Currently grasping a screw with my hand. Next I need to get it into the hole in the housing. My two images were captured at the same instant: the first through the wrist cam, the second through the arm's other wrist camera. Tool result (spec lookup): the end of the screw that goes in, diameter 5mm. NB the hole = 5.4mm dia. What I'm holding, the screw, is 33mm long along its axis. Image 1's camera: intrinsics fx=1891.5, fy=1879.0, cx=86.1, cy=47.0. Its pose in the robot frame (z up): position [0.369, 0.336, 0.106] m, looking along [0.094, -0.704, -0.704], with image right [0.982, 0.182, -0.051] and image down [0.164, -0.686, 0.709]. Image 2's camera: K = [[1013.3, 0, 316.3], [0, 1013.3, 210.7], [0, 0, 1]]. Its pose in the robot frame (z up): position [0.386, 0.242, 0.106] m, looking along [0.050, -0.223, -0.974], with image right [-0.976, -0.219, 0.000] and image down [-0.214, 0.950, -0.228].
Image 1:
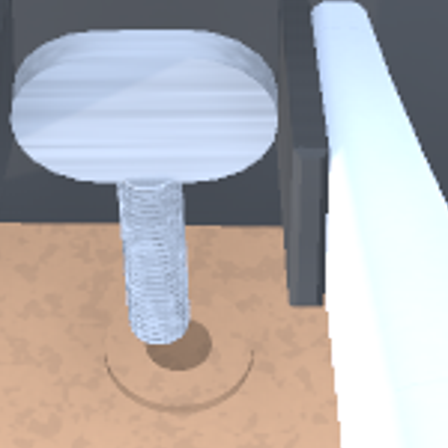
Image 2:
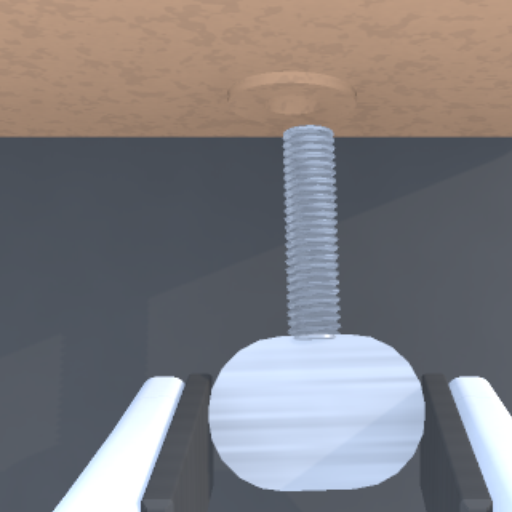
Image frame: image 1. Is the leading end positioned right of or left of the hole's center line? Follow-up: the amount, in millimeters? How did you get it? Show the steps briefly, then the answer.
Leading end at (159, 321), hole at (178, 343)
Gap along the axis ≈ 2.7 mm
Pushed straight in, it lands at (159, 340)
Its miss has a component of 18.6 px left
Scale that way ≈ 12.21 px/mm
Offset = 18.6 / 12.21 = 1.5 mm
Answer: left, 1.5 mm
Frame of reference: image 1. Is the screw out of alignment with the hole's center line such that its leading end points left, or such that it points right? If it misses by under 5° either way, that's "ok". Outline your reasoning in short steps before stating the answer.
Leading end at (159, 321)
30 mm back along its center line: (141, 68)
If it were straight, that would be at (154, 64)
The difference has a component of 13.4 px left
At about 14.35 px/mm, that's 13.4 / 14.35 = 0.9 mm
Its tail end leans asin(0.9 / 30) = 2° that way, so its leading end points right
Answer: ok
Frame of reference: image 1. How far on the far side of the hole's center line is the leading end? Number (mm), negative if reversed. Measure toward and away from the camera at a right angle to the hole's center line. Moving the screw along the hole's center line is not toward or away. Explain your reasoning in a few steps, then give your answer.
Image 1: leading end at (159, 321), hole at (178, 343)
Image 2: leading end at (308, 132), hole at (292, 105)
Let g be the gap along the axis, d the offset away from image 1's camera, and s the offset to the right in image 1
s ≈ -1.5 mm
In image 1 it looks 1.8 mm out along the axis: 0.59 g + 0.81 d + 0.01 s = 1.8
In image 2 it looks 2.6 mm out along the axis: 0.94 g + 0.33 d + 0.02 s = 2.6
Solving: g = 2.7 mm, d = 0.3 mm
Answer: 0.3
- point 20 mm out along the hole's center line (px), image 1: (177, 185)
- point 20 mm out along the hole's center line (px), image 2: (291, 314)
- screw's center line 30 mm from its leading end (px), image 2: (318, 458)
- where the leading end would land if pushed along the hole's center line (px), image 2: (308, 106)
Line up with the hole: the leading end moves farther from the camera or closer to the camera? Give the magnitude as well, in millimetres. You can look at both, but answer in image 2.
closer, 0.2 mm
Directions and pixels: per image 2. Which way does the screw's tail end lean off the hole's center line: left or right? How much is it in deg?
right, 2°
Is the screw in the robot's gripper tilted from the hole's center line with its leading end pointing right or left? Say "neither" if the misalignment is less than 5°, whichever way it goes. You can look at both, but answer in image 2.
neither
